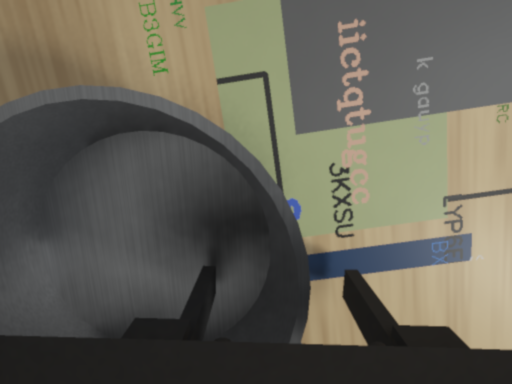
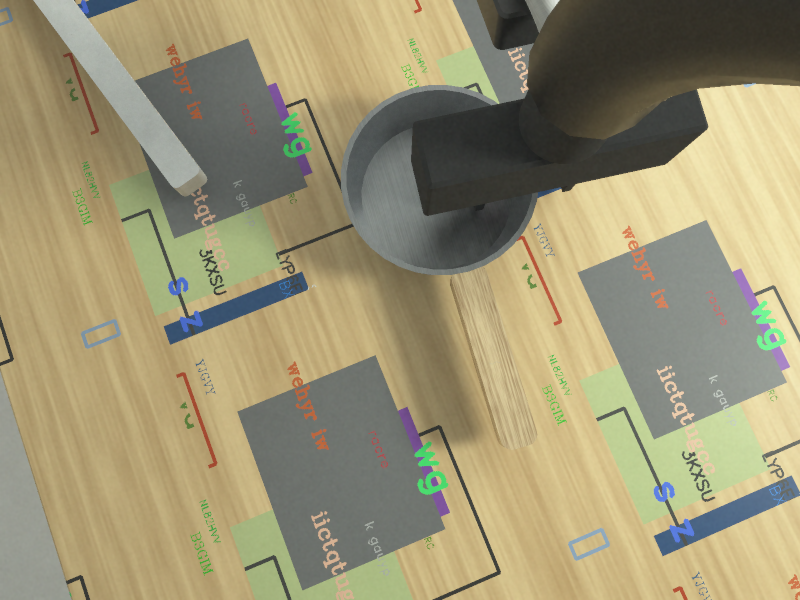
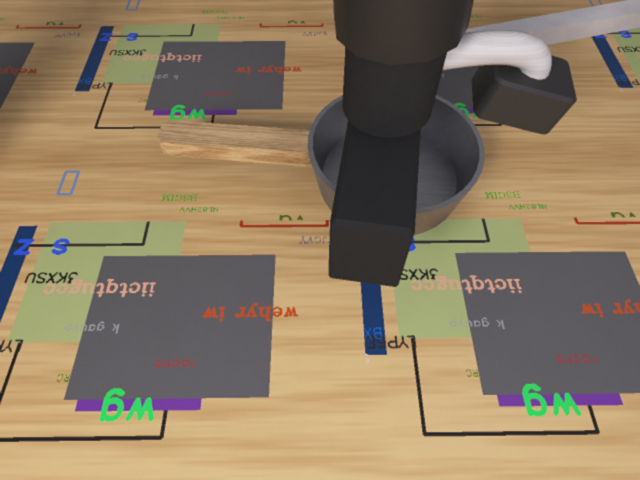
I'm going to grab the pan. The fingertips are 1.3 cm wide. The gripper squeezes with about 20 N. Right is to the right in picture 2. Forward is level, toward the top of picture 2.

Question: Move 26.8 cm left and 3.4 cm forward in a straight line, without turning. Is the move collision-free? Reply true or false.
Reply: false
